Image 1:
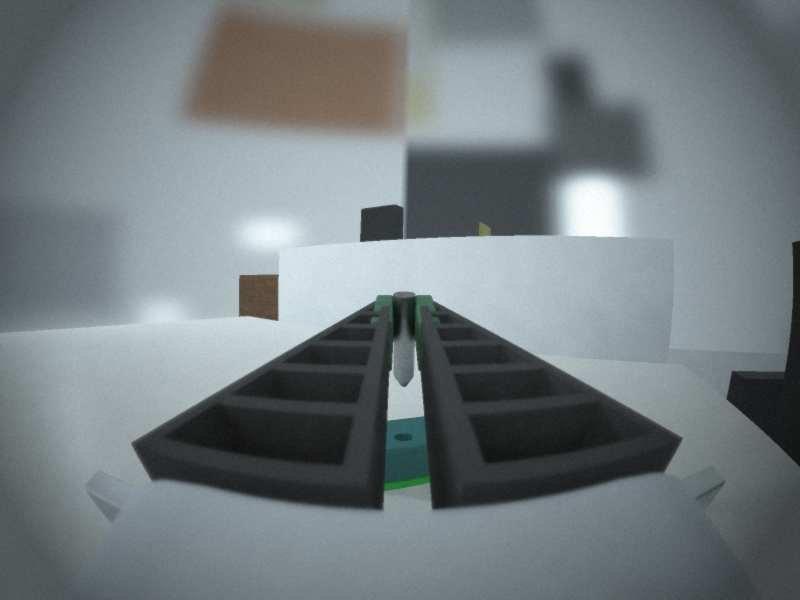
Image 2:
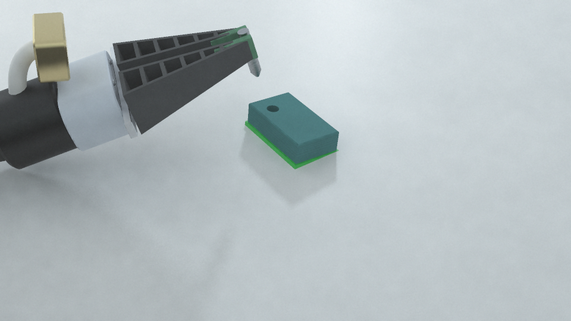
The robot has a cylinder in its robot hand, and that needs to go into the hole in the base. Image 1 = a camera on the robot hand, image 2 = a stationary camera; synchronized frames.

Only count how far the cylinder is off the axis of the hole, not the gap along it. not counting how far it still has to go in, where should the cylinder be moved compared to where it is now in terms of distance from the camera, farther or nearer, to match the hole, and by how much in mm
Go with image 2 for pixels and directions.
farther, 4.2 mm
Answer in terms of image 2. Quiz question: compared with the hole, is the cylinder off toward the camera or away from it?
Toward it
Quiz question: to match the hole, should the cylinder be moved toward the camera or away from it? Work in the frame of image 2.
Away from it
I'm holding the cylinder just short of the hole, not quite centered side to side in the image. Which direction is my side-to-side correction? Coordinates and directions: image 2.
Rightward.
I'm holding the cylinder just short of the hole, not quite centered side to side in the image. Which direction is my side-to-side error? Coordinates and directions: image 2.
Leftward.
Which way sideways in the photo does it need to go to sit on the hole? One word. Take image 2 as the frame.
right
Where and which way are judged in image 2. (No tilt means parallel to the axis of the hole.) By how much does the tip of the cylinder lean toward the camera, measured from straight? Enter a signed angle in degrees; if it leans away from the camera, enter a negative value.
-6°
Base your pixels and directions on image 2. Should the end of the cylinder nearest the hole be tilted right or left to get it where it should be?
left
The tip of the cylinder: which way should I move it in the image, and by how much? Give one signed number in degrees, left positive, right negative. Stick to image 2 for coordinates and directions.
19°
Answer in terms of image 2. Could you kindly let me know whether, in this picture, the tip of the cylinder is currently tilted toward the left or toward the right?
The tip is tilted toward the right.
